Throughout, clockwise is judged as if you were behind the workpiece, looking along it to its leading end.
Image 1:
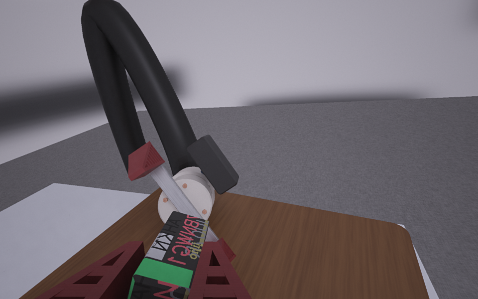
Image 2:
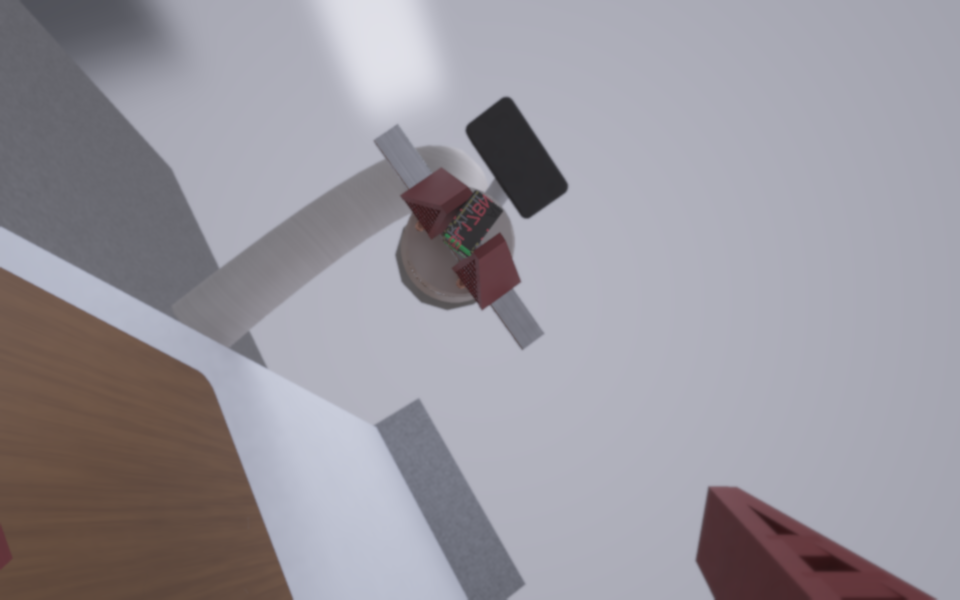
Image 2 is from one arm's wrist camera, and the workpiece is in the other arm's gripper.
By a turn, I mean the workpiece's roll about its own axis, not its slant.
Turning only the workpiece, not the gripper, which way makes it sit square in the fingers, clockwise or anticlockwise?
Anticlockwise

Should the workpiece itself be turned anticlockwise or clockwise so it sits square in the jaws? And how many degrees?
18° anticlockwise
